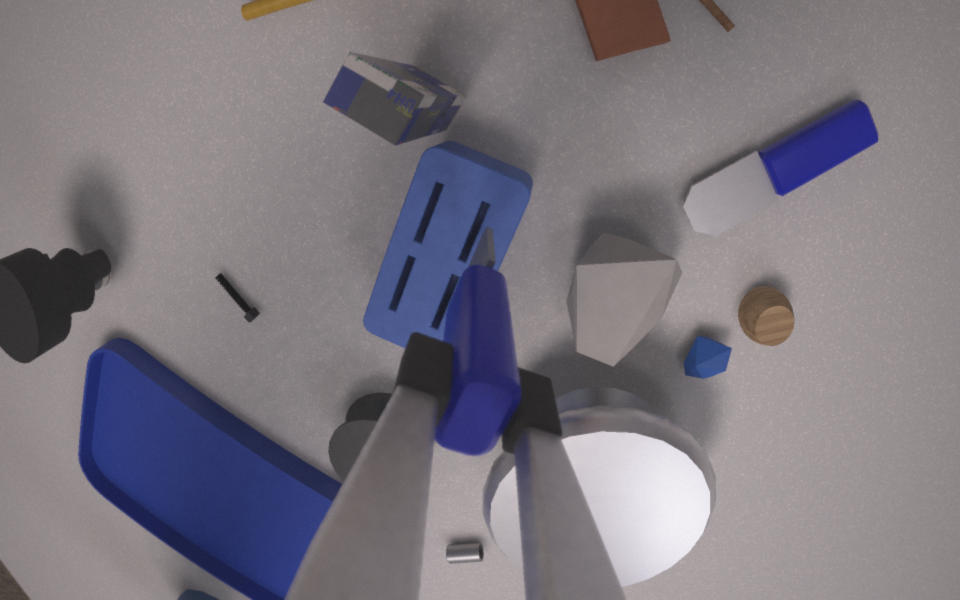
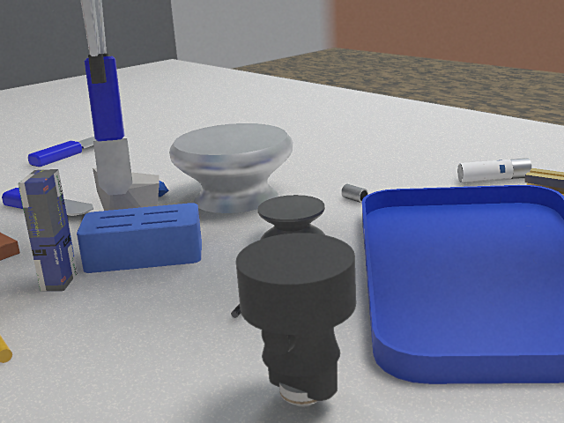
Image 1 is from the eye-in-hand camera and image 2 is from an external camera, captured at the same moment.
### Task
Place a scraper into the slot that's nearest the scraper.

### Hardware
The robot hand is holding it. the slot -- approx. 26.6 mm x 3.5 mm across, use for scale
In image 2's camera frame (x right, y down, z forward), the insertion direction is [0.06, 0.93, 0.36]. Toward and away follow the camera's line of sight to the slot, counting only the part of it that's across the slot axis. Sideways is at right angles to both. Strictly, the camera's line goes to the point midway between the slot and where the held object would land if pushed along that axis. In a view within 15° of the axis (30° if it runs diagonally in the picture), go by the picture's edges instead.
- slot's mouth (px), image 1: (473, 232)
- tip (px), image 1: (476, 251)
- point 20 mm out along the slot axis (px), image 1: (466, 245)
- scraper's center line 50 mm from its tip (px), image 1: (476, 307)
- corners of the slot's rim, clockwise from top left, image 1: (482, 201), (490, 204), (465, 262), (457, 259)
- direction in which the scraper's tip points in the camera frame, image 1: [0.00, -0.41, 0.91]
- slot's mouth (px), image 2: (117, 216)
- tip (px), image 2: (117, 194)
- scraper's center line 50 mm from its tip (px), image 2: (109, 130)
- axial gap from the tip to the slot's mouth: 16 mm
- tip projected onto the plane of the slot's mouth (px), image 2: (120, 213)
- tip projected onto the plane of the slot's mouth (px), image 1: (481, 240)
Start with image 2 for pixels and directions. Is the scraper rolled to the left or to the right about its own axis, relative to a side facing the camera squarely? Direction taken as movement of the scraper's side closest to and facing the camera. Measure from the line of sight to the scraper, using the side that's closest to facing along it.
left
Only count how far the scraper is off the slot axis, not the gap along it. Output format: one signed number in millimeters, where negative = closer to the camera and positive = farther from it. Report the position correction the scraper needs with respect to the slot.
-4
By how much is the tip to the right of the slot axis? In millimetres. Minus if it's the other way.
3
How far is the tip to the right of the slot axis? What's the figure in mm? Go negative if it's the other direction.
3
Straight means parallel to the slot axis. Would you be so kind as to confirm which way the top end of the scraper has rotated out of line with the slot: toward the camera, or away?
Away
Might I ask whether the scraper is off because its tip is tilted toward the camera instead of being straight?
Yes
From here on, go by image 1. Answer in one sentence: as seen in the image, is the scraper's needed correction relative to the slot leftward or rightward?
Its needed correction is leftward.
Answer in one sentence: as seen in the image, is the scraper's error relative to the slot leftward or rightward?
Its error is rightward.
